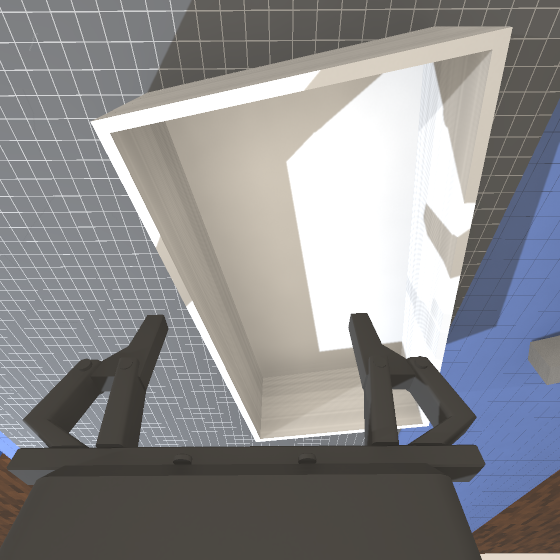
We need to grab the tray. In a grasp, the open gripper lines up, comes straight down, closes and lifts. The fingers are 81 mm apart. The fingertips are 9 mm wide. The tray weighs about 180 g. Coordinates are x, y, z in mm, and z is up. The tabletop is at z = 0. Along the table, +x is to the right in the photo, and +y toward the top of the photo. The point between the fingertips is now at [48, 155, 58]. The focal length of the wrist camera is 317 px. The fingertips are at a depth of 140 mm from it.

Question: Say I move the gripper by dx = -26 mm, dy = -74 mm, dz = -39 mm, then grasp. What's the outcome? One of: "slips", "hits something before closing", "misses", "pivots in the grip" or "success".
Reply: success

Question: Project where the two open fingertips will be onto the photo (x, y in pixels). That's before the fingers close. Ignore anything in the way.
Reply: [168, 356] and [286, 355]

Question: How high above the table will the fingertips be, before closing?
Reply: 19 mm
